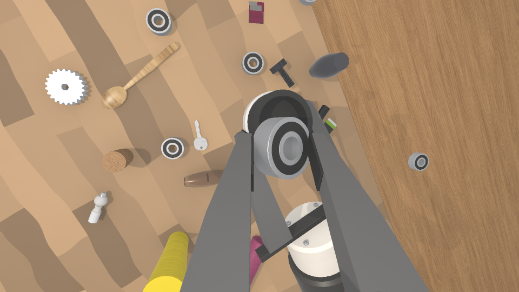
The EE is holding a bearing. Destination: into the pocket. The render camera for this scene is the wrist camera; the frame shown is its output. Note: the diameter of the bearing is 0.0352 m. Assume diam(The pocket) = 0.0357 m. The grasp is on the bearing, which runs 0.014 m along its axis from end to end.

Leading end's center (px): (274, 147)
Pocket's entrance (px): (284, 122)
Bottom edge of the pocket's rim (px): (282, 148)
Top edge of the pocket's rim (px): (285, 95)
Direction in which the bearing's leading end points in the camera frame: [-0.62, -0.06, 0.78]
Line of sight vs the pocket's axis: 23°
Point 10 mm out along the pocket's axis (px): (290, 121)
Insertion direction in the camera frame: [-0.29, -0.07, 0.95]
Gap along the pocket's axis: 0.0174 m
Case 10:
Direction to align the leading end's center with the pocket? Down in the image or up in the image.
Up
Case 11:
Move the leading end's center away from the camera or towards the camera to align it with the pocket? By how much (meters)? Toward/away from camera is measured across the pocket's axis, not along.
Away, 0.0126 m
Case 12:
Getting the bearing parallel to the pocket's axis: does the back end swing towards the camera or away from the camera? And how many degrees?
Towards, 21°
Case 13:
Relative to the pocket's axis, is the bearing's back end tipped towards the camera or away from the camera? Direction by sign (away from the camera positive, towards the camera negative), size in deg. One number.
21
